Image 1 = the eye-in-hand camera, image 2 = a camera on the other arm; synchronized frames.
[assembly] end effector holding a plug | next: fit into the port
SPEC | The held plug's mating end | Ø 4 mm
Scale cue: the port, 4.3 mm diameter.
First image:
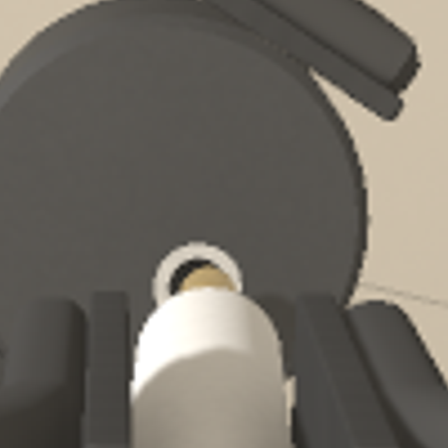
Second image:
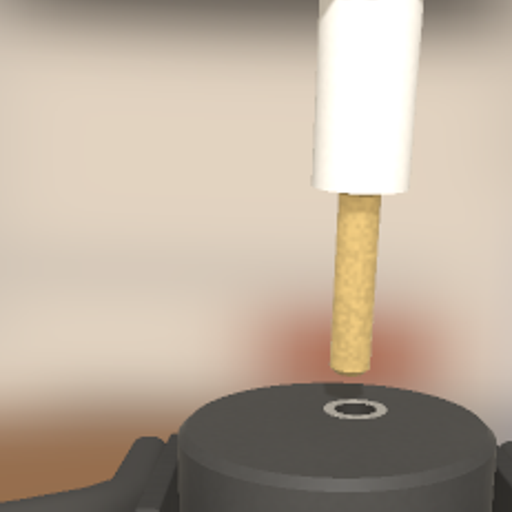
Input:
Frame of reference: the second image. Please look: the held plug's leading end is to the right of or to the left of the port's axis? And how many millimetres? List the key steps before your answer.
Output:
Tip at (349, 372), port at (355, 409)
Gap along the axis ≈ 3.7 mm
Pushed straight in, it lands at (348, 408)
Its miss has a component of 7.0 px to the left
Scale that way ≈ 10.01 px/mm
Offset = 7.0 / 10.01 = 0.7 mm
Answer: Left, 0.7 mm
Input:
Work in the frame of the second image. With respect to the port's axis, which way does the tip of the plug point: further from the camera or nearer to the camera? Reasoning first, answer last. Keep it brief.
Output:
If it were straight, the plug would be seen about 74° from end-on
It's seen about 73° from end-on
Its tail end leans 74 - 73 = 1° nearer to the camera, so its tip points further from the camera
Answer: Further
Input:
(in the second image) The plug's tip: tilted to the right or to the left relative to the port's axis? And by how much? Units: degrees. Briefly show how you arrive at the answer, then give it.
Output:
Tip at (349, 372)
30 mm back along its center line: (368, 49)
If it were straight, that would be at (358, 49)
The difference has a component of 9.9 px to the right
At about 11.25 px/mm, that's 9.9 / 11.25 = 0.9 mm
Its tail end leans asin(0.9 / 30) = 2° that way, so its tip points to the left
Answer: Left, 2°
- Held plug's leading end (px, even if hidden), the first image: (208, 292)
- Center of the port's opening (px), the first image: (197, 286)
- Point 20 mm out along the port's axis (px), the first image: (209, 355)
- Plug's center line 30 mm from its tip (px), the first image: (208, 410)
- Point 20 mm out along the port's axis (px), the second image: (361, 205)
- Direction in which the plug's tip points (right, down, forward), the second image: [-0.03, 0.93, 0.37]
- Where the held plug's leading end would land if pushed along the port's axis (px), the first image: (206, 281)
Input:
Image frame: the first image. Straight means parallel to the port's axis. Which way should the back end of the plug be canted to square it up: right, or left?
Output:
It should be canted right.
